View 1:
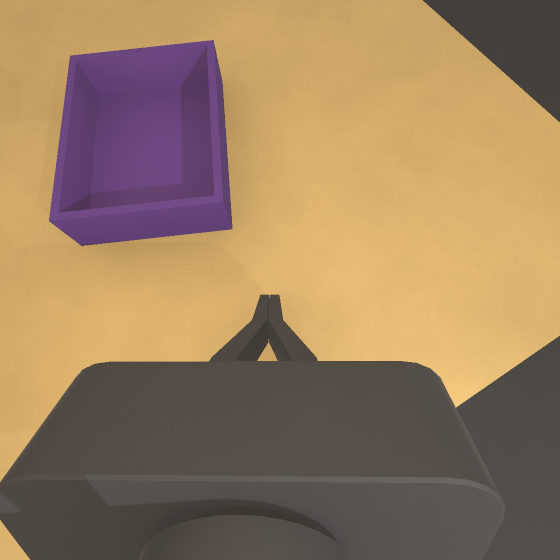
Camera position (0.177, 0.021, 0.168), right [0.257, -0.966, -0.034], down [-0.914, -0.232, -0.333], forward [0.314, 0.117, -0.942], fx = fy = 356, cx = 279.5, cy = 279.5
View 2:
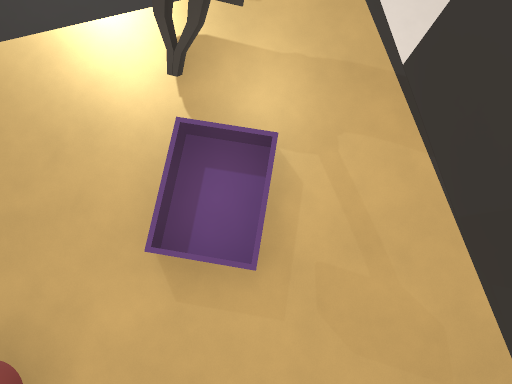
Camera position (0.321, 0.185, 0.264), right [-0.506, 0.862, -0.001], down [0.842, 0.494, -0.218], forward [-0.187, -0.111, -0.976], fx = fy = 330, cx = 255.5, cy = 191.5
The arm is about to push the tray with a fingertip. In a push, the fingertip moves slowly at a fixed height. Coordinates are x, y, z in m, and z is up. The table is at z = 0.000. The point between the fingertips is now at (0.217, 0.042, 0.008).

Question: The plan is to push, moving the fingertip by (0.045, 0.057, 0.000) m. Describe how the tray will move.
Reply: It slides along with almost no turn.

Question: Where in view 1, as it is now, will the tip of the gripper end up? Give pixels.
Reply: (188, 199)

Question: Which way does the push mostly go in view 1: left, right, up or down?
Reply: up

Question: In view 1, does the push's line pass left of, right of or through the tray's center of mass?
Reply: Through it

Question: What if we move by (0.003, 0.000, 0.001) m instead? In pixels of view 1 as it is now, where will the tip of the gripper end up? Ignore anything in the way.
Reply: (272, 298)

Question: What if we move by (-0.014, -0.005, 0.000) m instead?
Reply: (272, 337)

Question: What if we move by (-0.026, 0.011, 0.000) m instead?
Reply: (230, 354)

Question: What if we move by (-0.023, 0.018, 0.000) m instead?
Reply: (218, 344)

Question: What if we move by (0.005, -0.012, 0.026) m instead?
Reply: (297, 285)
